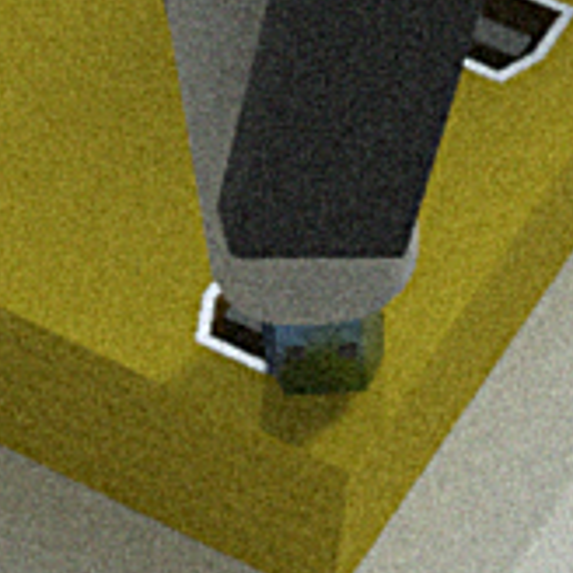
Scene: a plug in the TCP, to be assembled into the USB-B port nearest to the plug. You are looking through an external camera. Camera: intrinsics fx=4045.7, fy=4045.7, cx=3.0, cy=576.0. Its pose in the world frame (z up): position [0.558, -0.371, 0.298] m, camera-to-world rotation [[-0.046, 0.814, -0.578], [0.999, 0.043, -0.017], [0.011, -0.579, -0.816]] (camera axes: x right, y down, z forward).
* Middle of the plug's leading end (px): (325, 349)
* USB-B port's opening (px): (273, 316)
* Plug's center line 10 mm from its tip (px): (315, 270)
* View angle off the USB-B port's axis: 39.3°
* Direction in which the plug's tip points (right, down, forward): [0.13, 0.48, 0.87]
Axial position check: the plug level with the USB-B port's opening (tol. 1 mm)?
Yes
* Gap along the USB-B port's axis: 1 mm
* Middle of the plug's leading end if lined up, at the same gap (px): (274, 308)
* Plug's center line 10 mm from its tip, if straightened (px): (337, 255)
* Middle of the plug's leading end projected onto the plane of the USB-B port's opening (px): (324, 358)
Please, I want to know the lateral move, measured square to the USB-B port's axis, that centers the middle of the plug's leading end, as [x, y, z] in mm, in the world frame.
[-3.5, -3.5, 0.0]
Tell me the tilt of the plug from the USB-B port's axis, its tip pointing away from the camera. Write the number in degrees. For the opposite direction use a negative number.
7.7
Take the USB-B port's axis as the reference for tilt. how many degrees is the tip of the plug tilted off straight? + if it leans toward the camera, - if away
-7.7°
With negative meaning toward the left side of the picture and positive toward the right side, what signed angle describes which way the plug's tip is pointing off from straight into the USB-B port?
+7.4°
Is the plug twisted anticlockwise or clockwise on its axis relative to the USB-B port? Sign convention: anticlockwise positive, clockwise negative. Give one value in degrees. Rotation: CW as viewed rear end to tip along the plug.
29.5
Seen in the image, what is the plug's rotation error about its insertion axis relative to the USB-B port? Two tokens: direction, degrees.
anticlockwise 29.5
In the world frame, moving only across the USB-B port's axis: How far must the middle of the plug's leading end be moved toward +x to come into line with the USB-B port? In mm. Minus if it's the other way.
-3
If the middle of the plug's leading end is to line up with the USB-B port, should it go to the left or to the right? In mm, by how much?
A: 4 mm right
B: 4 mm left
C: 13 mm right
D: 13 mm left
B
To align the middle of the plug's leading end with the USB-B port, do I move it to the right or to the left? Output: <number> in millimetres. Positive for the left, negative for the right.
4
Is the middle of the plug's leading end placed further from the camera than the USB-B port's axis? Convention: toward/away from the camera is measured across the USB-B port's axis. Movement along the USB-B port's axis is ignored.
No
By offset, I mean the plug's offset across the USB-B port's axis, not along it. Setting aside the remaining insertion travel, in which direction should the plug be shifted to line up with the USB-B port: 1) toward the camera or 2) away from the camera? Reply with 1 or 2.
2
